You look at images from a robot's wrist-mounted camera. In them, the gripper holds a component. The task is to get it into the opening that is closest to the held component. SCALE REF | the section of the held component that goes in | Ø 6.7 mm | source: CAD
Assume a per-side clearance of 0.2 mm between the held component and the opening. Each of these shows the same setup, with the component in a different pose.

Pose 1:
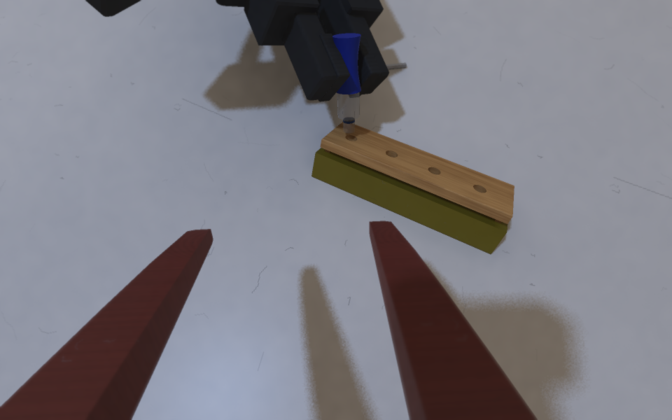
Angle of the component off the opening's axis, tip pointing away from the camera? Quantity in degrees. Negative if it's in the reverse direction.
-3
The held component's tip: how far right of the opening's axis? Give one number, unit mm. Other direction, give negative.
-2.0
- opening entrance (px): (351, 138)
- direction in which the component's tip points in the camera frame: [0.05, 0.81, 0.59]

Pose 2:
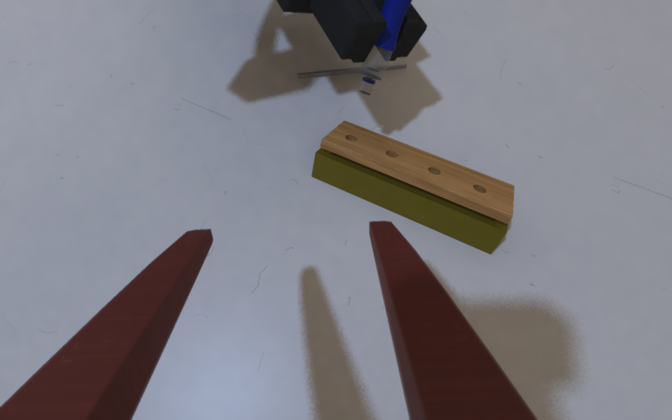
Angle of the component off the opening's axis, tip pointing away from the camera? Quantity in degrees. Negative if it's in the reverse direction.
-8
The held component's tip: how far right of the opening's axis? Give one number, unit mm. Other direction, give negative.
1.3
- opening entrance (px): (351, 138)
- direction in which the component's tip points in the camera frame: [-0.31, 0.79, 0.52]

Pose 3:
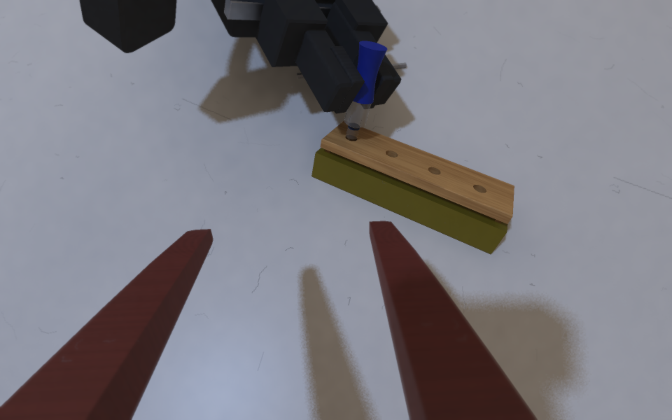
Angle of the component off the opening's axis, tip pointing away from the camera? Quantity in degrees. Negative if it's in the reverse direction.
0
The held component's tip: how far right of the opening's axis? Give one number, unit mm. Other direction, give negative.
0.0
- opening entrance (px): (351, 138)
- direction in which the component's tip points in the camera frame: [-0.18, 0.75, 0.64]

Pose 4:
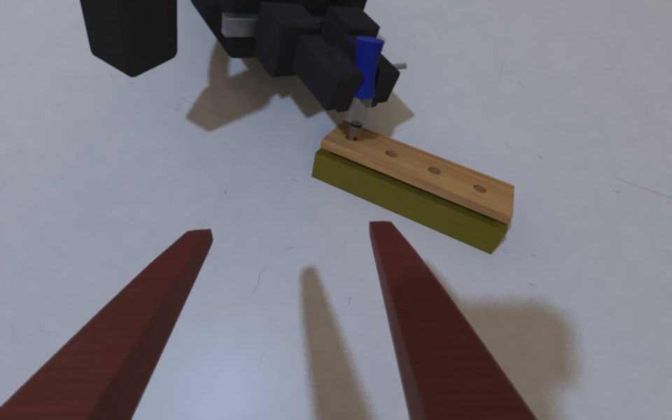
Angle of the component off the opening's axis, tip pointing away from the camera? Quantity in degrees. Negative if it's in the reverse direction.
-3
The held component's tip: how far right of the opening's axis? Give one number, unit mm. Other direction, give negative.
1.4
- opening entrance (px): (351, 138)
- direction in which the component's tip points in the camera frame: [-0.12, 0.80, 0.59]

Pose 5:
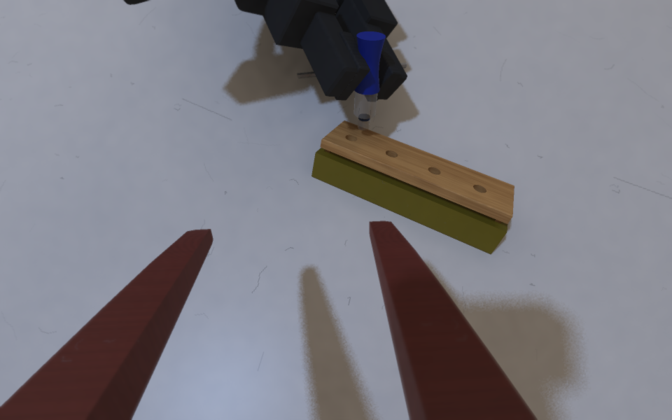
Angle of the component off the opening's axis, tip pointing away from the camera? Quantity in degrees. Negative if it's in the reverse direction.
5
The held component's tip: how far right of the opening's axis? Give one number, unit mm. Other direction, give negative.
5.4
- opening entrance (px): (351, 138)
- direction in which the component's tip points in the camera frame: [-0.02, 0.72, 0.69]

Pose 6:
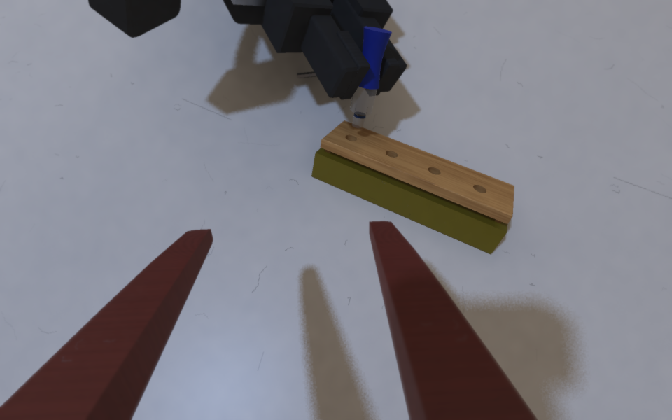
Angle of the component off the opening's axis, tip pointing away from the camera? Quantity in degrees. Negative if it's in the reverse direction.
-5
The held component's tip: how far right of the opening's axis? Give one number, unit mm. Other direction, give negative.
2.0
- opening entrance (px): (351, 138)
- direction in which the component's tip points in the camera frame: [-0.16, 0.80, 0.58]
